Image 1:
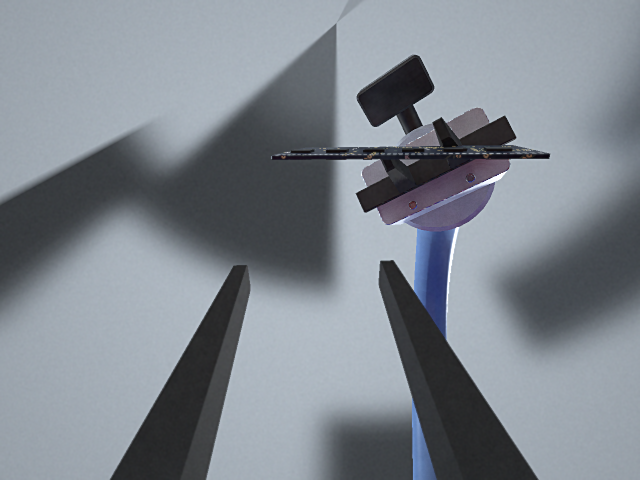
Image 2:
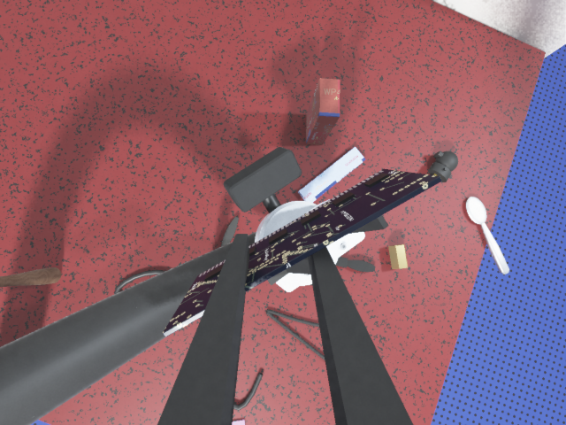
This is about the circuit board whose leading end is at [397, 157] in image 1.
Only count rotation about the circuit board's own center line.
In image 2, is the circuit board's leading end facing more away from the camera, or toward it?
away
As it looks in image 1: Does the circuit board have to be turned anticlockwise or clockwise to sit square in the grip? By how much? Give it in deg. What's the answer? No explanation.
anticlockwise, 29°
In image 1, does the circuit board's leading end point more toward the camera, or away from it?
toward
